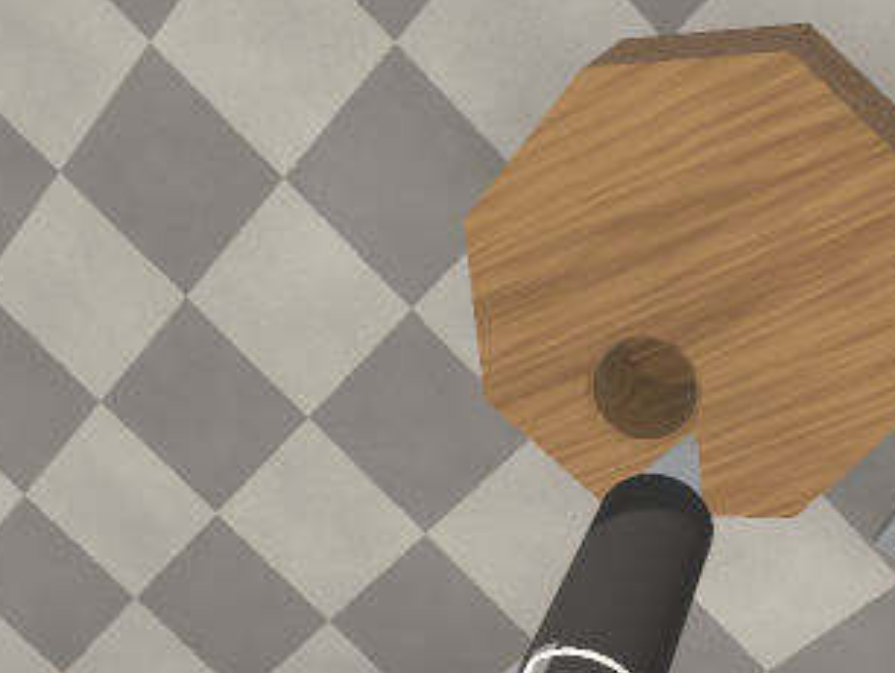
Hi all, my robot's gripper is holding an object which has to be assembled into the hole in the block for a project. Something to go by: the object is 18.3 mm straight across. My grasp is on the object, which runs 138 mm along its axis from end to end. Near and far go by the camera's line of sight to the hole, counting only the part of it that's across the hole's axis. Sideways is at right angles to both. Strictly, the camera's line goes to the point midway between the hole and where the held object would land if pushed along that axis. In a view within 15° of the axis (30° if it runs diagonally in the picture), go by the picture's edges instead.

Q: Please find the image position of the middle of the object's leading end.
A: (691,439)
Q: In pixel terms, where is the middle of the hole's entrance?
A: (643,392)
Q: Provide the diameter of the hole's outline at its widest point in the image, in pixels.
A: 106
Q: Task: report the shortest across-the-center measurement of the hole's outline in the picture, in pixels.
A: 99
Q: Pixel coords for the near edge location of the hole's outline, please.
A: (664,346)
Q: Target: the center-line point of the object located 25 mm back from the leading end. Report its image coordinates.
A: (666,498)
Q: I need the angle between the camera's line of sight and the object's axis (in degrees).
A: 24
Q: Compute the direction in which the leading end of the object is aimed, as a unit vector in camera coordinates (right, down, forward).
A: [0.29, -0.49, 0.82]
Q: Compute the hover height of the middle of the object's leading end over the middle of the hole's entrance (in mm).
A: 6
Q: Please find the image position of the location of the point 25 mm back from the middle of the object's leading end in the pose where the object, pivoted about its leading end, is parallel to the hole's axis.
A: (666,497)
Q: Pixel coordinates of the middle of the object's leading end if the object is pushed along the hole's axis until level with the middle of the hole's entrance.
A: (697,425)
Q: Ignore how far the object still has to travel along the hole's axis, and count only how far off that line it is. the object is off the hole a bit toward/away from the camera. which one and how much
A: away, 1 mm
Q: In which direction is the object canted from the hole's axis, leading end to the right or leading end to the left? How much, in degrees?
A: 0°
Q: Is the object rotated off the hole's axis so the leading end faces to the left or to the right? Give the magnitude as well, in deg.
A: 0°
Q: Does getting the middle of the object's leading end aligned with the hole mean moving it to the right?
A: no
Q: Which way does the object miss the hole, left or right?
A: right
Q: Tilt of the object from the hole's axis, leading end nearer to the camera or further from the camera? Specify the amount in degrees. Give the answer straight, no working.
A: 0°
